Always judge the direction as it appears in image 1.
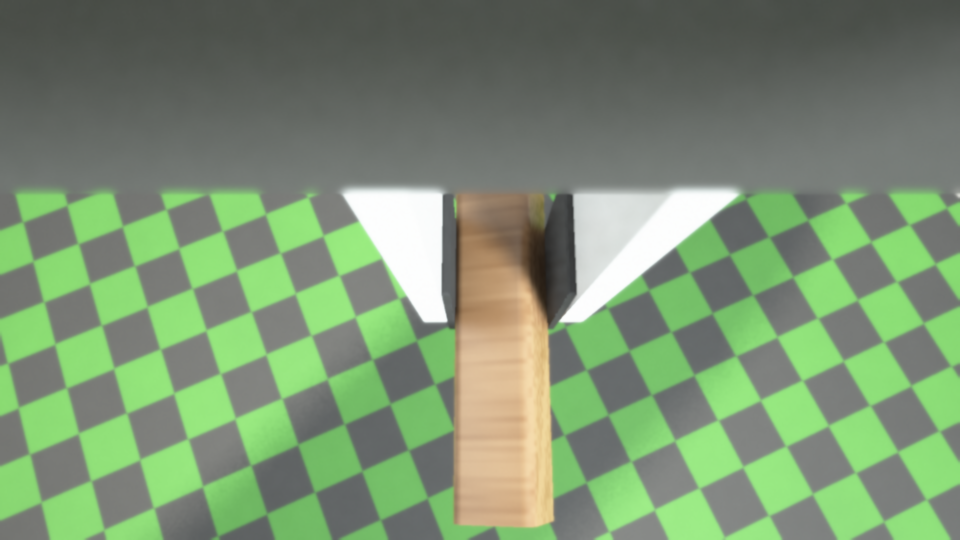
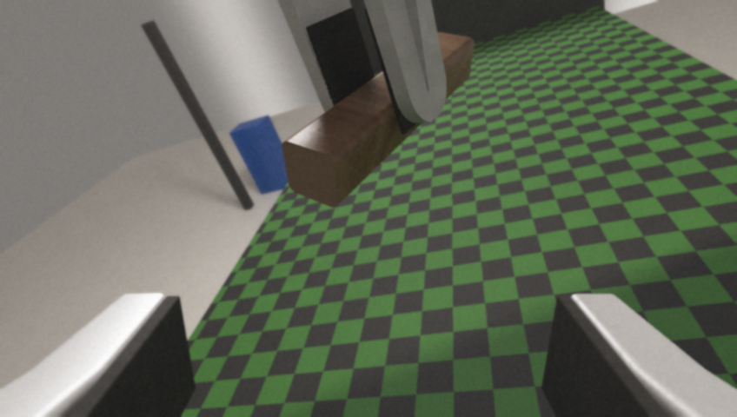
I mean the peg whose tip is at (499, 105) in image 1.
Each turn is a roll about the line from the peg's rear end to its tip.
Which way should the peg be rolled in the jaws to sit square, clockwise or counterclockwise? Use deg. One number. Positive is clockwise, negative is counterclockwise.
21
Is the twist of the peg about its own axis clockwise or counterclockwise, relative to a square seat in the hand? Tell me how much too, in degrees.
21° counterclockwise
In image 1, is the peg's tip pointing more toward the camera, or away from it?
away
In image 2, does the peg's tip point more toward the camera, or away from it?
toward
